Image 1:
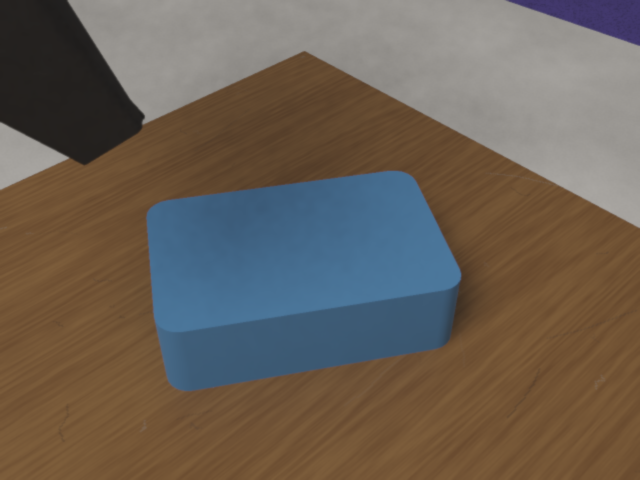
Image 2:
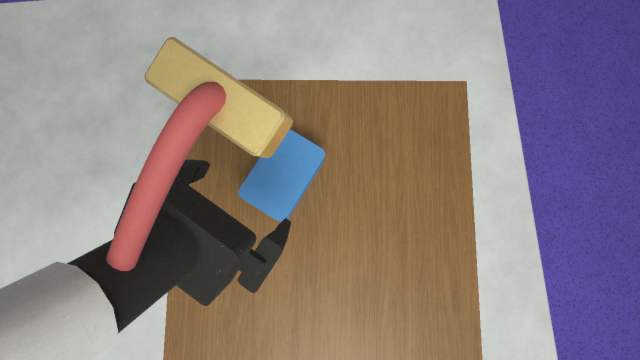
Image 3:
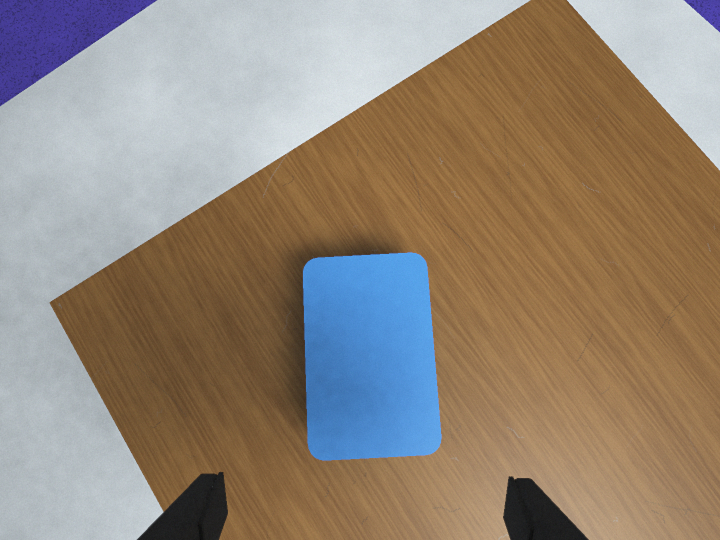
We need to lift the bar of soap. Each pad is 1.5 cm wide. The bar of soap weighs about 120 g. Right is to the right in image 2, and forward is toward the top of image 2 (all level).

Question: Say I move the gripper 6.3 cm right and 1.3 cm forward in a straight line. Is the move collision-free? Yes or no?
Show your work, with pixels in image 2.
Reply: Path of the gripper's tip: [244, 197] to [315, 182]
Height above the table: 9.9 cm to 9.9 cm
Nothing is in the way.
Answer: Yes
